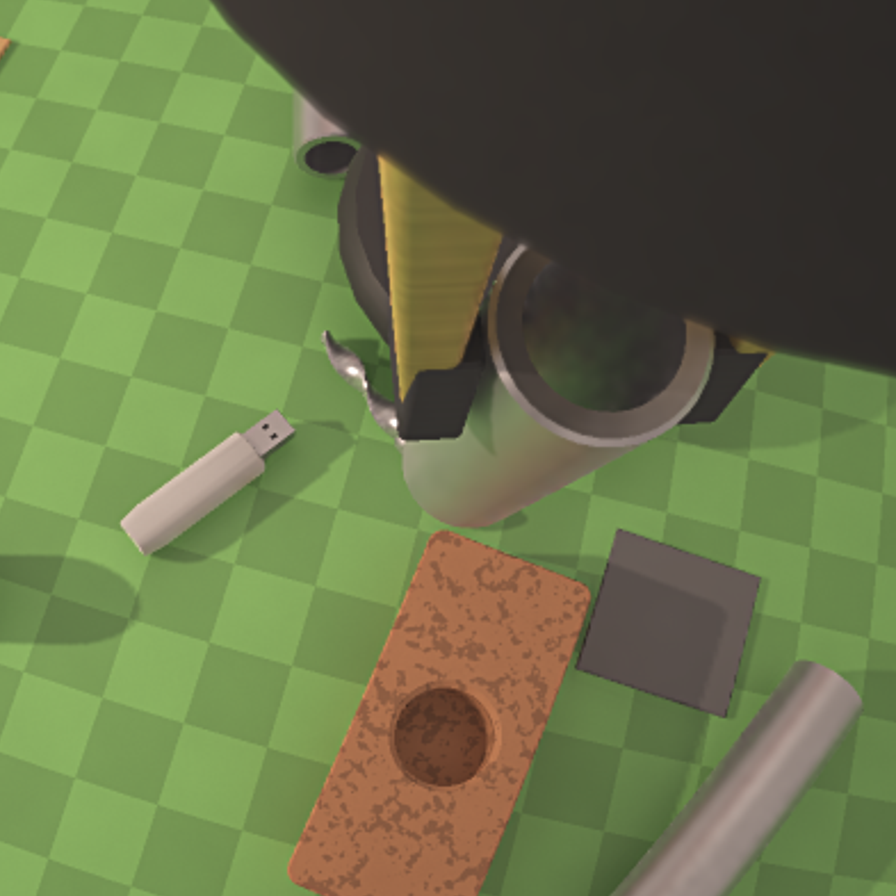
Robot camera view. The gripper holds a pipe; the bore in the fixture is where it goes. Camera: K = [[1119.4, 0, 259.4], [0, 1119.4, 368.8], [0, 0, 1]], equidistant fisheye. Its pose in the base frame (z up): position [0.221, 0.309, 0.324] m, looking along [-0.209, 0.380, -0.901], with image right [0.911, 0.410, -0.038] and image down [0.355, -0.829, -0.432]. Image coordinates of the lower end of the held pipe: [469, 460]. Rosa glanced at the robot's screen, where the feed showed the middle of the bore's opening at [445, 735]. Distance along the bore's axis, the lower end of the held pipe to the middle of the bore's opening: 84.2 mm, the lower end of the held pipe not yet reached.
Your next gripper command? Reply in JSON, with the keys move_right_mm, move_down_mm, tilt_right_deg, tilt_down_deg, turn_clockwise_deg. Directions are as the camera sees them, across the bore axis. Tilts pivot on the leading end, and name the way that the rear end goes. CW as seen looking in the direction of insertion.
{"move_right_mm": 4.1, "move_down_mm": 37.3, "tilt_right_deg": 0, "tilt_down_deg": -13, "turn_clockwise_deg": 0}

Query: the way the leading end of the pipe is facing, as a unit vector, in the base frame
[-0.10, 0.19, -0.98]

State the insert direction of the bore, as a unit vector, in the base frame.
[0.00, 0.00, -1.00]

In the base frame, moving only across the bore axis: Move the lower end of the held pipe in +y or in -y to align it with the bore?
-y
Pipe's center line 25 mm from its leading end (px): [494, 436]
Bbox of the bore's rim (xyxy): [394, 686, 495, 785]
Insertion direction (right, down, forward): [0.04, 0.43, 0.90]
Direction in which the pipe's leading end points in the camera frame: [0.03, 0.23, 0.97]
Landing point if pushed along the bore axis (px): [421, 584]
